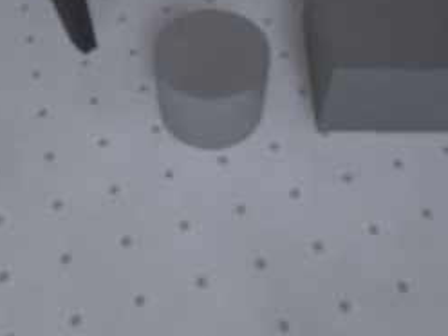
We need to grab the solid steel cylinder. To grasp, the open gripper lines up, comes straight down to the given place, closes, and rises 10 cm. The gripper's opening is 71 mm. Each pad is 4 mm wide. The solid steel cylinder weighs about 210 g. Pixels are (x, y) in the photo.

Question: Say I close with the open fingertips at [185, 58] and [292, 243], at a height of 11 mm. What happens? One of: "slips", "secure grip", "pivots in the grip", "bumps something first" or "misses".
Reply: bumps something first
